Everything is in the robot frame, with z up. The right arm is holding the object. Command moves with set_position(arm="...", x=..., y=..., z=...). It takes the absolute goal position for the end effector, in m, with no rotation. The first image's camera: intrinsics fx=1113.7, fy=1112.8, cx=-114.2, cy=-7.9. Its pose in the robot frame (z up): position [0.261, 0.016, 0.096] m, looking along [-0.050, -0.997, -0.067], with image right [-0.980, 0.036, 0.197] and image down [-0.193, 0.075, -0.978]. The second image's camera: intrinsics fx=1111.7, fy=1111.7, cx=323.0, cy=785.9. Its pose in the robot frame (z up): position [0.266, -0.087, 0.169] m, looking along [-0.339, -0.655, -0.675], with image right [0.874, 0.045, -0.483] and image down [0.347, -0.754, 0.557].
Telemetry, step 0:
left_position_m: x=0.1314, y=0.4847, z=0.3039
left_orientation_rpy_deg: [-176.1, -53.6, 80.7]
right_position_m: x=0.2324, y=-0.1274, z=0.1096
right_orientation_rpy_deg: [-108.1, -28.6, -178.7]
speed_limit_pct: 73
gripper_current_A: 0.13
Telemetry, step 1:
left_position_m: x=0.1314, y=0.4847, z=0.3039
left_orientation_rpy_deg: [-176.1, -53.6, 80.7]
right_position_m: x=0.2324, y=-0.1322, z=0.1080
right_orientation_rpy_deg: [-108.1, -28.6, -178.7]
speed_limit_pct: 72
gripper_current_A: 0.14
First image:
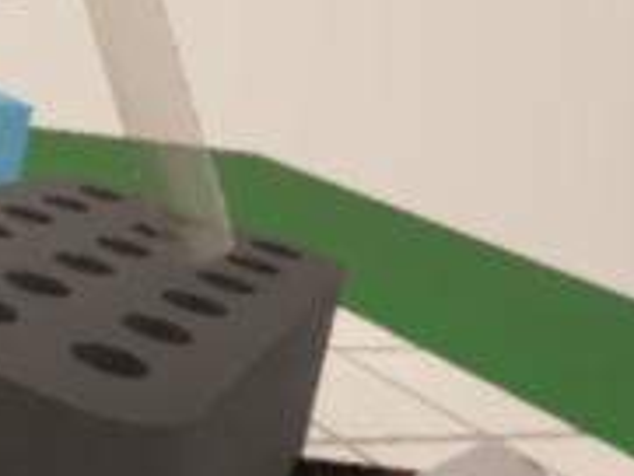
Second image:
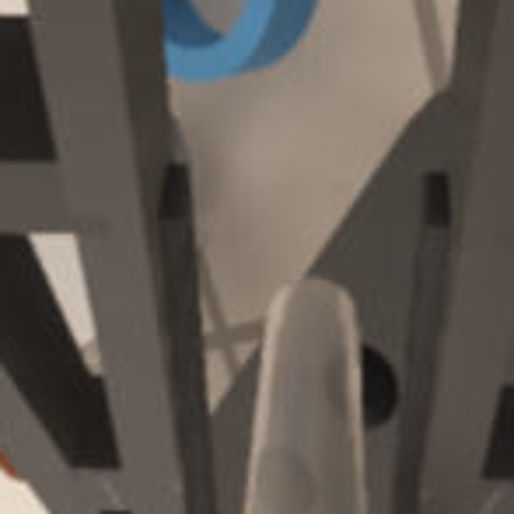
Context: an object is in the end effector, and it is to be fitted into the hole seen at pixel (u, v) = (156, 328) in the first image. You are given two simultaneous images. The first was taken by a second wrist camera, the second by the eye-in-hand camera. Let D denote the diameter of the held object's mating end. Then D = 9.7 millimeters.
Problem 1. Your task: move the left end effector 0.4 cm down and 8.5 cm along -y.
set_position(arm="left", x=0.1314, y=0.3997, z=0.2999)
